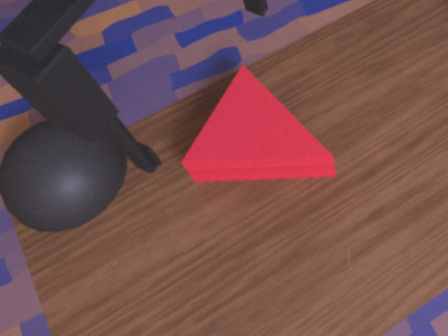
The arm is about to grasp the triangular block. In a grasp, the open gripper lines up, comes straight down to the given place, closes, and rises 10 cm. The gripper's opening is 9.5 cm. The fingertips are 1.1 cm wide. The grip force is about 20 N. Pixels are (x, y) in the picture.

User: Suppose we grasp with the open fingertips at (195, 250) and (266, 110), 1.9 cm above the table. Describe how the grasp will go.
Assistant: A finger hits the triangular block on the way in.
